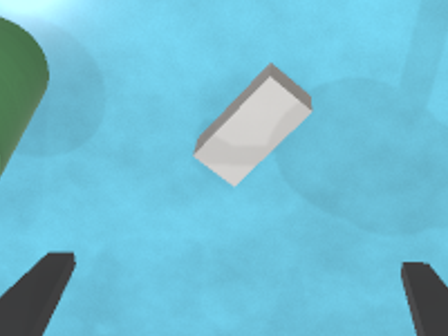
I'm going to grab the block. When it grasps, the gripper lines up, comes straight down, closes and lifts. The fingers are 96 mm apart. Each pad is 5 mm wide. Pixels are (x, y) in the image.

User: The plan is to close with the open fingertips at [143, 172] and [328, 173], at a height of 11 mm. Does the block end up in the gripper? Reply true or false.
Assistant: false
